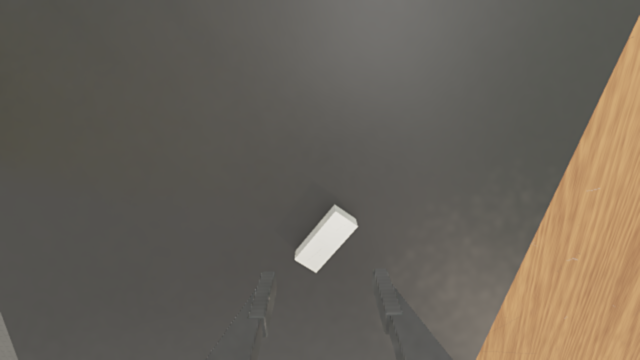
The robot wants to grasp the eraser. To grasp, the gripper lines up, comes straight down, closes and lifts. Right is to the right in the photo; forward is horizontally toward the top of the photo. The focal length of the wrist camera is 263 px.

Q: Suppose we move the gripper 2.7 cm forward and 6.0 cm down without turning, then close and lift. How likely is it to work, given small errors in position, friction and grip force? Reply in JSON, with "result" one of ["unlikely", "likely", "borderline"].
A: {"result": "unlikely"}

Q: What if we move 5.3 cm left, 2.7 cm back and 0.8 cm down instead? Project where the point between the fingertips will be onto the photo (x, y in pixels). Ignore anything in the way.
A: [238, 304]

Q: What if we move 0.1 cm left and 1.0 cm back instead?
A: [321, 293]

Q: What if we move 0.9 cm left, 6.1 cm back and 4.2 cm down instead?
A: [311, 303]

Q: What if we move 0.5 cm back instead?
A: [324, 286]

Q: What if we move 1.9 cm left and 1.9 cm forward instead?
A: [289, 251]

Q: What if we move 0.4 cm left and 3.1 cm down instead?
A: [316, 247]

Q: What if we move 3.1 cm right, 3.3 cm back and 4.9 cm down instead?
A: [362, 269]
